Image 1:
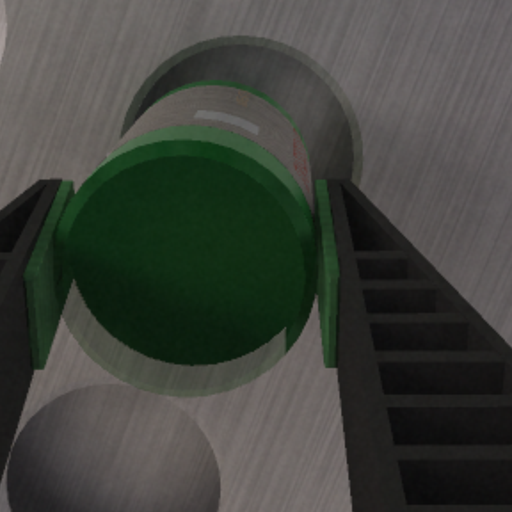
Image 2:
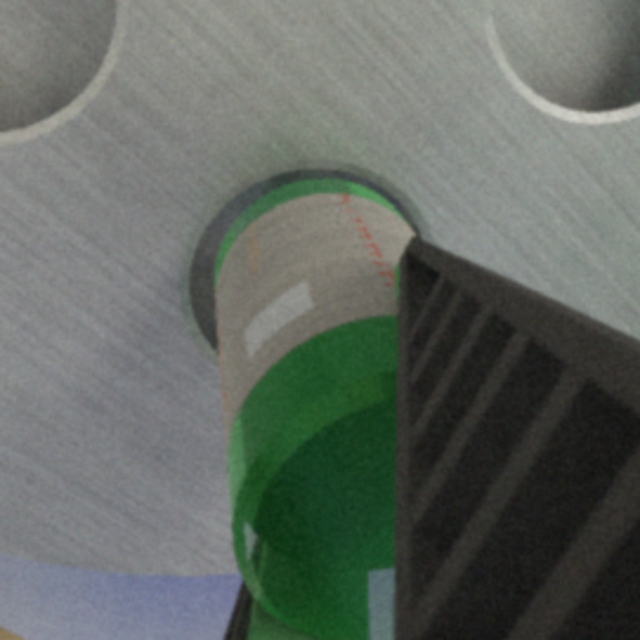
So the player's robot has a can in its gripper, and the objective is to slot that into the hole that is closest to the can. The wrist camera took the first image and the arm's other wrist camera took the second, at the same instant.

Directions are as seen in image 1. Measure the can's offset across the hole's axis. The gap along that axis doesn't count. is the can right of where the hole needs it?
no

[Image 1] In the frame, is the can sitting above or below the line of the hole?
Below
